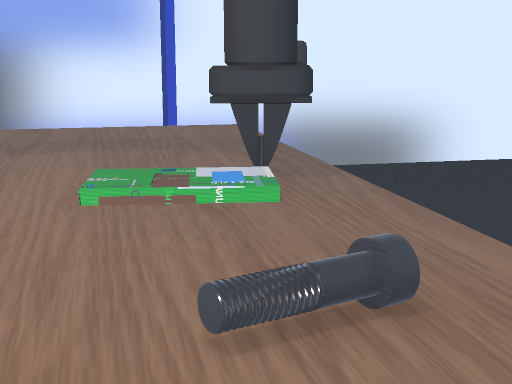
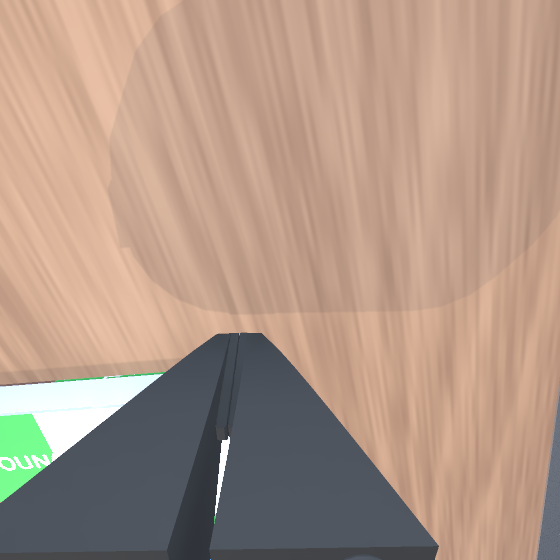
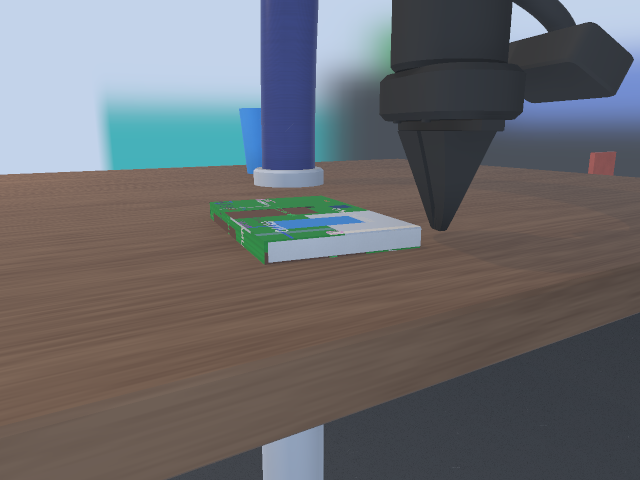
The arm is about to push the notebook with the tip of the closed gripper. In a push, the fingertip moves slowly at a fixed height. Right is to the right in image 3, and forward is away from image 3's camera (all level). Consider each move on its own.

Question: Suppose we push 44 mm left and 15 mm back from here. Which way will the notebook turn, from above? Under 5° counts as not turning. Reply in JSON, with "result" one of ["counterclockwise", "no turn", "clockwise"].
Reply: {"result": "clockwise"}

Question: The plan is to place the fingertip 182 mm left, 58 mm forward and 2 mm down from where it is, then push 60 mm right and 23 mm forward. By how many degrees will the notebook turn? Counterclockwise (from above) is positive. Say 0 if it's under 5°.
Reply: -17

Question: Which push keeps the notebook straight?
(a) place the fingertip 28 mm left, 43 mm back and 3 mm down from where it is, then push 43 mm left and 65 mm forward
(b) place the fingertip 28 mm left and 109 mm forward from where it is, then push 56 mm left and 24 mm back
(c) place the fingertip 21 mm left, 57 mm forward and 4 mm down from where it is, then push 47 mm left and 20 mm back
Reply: (a)

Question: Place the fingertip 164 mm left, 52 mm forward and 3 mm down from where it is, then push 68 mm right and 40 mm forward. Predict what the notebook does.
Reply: It slides, and turns clockwise by about 35° (seen from above).

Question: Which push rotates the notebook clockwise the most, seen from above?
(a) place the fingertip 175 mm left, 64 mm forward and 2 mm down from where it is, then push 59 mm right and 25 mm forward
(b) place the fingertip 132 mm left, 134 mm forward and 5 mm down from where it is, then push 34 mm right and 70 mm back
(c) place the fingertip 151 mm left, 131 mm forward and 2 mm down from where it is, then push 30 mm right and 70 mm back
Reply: (a)

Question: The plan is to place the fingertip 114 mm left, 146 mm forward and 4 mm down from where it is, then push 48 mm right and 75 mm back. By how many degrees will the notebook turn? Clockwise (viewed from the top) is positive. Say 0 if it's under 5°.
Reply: 19
